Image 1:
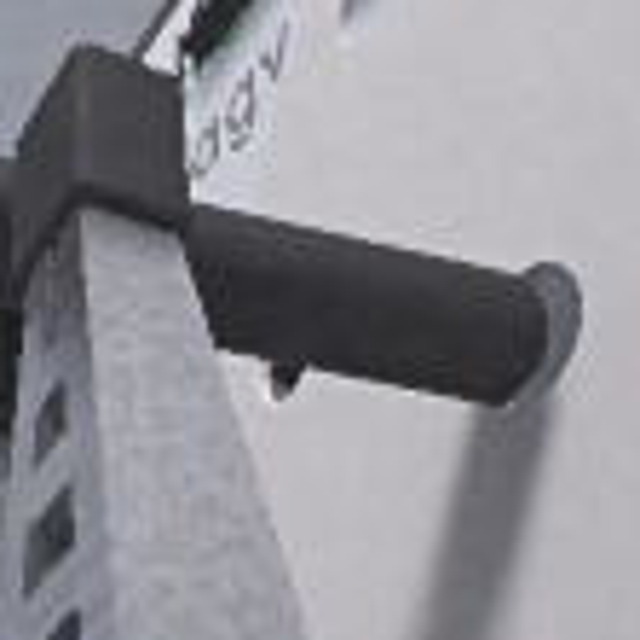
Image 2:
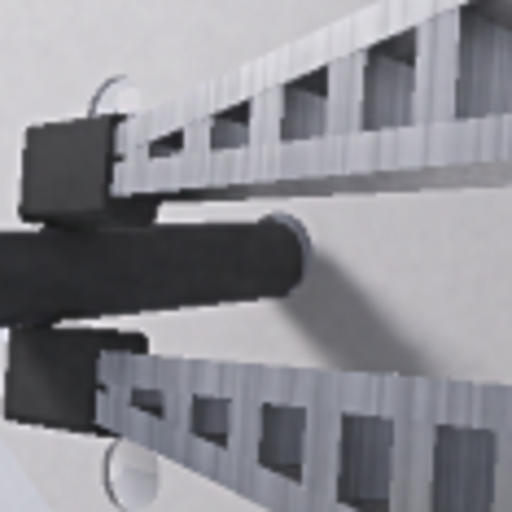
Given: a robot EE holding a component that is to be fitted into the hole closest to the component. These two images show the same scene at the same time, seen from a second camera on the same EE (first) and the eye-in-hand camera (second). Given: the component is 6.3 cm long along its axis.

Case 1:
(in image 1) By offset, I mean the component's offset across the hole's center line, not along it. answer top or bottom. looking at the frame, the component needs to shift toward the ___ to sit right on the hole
top

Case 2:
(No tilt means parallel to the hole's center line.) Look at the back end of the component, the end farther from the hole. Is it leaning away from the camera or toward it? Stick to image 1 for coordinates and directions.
Away

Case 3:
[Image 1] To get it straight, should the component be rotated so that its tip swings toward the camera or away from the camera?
Away from the camera

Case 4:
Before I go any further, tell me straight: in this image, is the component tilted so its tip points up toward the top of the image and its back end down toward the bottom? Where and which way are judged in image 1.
Yes

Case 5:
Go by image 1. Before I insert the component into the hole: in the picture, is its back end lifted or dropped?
Dropped

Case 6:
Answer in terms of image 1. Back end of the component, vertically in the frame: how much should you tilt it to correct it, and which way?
7°, up
